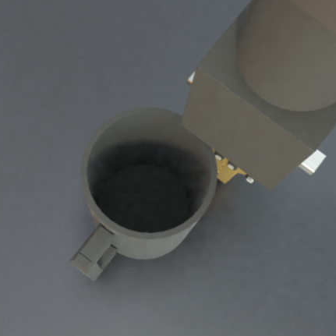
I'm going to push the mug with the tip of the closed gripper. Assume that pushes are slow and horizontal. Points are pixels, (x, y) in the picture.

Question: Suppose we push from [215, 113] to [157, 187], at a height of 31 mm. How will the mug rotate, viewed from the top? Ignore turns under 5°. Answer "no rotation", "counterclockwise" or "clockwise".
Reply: no rotation
